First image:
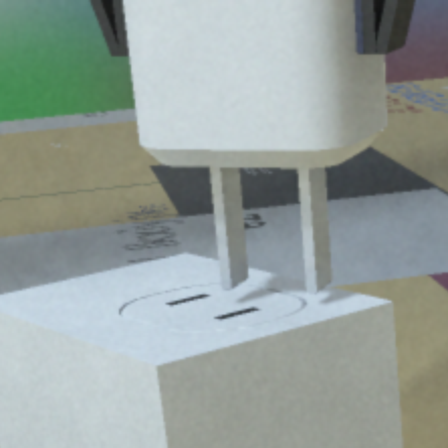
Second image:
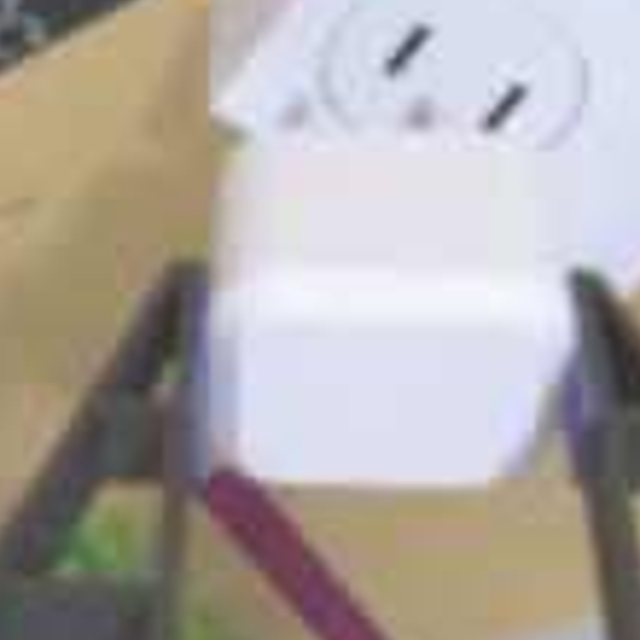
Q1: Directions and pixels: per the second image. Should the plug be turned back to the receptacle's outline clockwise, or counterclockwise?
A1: clockwise
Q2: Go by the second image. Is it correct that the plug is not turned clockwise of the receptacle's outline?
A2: Yes
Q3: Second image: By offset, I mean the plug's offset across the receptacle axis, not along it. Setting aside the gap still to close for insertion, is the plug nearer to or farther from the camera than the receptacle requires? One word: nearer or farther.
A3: farther
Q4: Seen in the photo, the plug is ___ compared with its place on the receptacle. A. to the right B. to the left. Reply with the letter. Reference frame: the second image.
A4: B
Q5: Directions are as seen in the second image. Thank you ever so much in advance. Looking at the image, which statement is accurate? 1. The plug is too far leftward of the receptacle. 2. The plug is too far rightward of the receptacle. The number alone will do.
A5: 1
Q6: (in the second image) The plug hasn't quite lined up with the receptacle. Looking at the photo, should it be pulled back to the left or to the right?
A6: It should be pulled back to the right.
